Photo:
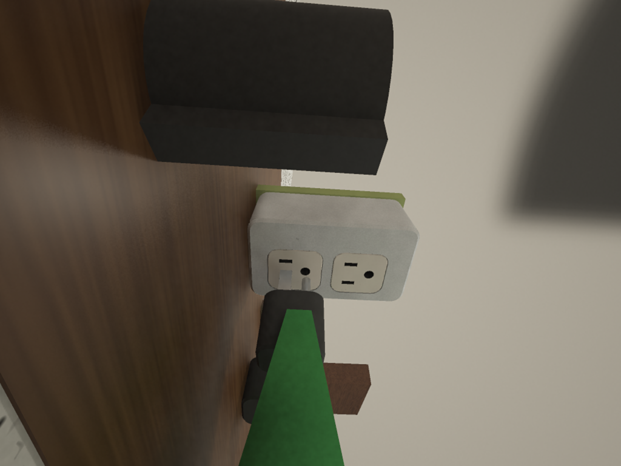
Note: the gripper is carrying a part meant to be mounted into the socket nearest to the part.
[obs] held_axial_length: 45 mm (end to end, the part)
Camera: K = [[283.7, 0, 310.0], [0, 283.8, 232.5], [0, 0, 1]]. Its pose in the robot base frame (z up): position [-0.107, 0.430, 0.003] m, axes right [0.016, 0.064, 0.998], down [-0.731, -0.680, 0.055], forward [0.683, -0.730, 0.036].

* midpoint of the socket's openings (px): [294, 270]
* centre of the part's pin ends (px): [295, 278]
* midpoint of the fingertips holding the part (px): [297, 330]
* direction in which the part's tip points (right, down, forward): [0.01, -0.66, 0.75]
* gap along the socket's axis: 0.004 m
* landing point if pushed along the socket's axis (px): [295, 274]
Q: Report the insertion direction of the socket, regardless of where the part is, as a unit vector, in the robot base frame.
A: [0.96, -0.29, 0.00]
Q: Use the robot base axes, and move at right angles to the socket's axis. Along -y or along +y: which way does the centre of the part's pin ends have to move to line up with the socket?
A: +y
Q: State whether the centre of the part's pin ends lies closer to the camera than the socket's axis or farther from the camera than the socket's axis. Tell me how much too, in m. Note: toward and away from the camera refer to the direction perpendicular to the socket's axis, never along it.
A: farther, 0.002 m
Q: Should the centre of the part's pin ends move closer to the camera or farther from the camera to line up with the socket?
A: closer
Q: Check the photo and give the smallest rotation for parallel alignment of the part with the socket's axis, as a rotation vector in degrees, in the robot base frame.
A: [0, 0, -11]
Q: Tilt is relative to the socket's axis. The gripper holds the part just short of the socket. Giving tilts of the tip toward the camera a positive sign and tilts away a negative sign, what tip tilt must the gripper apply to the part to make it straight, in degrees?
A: -11°
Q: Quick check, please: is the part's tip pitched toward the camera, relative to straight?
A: Yes
